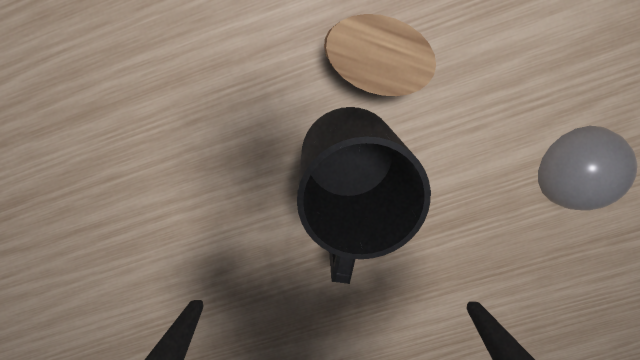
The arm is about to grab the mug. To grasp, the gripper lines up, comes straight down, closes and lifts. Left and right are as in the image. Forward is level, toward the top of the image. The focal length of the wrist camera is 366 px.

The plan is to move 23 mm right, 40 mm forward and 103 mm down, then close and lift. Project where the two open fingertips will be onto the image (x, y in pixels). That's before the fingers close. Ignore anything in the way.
(283, 129) and (445, 132)

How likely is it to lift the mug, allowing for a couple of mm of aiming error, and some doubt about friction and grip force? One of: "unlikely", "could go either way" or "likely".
unlikely

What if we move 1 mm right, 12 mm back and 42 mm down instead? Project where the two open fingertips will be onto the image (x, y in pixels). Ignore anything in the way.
(233, 264) and (432, 266)

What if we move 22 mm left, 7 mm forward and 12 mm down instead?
(150, 269) and (400, 271)
